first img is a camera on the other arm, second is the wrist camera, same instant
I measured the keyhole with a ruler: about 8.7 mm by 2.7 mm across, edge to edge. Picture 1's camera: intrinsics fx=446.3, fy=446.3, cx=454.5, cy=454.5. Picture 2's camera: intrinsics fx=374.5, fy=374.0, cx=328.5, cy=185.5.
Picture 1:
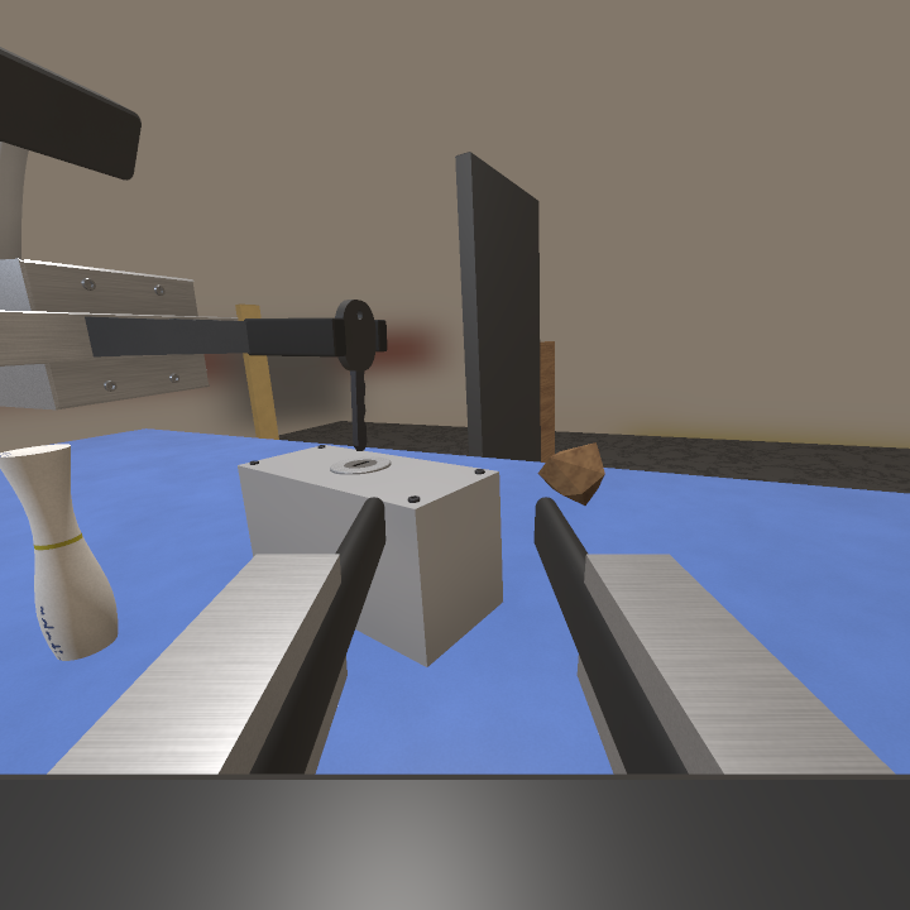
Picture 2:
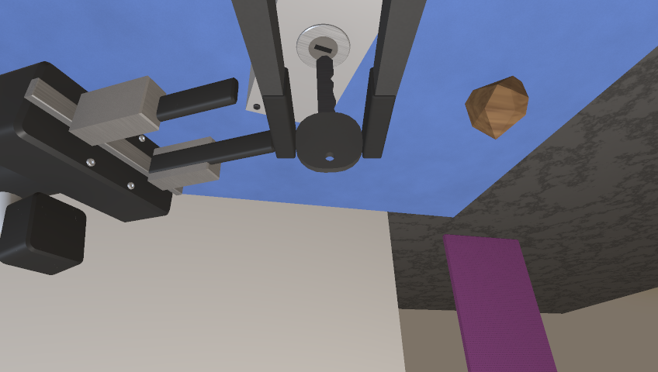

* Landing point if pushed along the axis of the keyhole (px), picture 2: (324, 49)
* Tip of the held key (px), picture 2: (324, 57)
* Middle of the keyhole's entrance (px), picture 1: (360, 463)
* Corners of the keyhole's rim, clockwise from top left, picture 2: (315, 44), (332, 49), (330, 53), (313, 48)
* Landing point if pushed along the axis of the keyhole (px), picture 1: (362, 463)
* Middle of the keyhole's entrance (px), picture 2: (323, 48)
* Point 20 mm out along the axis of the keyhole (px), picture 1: (356, 418)
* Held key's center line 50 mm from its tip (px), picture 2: (329, 146)
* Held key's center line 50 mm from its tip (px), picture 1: (356, 330)
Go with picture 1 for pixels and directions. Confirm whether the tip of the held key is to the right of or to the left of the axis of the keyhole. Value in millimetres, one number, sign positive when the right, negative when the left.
0.5
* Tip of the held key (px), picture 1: (360, 450)
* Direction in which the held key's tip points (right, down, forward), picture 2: [-0.04, -0.89, 0.45]
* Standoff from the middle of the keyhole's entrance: 5.7 mm
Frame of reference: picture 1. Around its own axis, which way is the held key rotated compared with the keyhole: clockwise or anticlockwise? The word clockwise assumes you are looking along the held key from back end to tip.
Anticlockwise
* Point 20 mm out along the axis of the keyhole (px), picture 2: (323, 78)
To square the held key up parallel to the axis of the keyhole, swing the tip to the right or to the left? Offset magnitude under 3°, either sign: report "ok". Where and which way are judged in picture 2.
ok
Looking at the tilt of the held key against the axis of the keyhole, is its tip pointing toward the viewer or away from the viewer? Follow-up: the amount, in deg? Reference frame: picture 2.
Toward, 4°
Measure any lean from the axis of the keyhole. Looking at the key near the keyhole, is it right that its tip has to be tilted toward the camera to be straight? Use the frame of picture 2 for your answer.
No
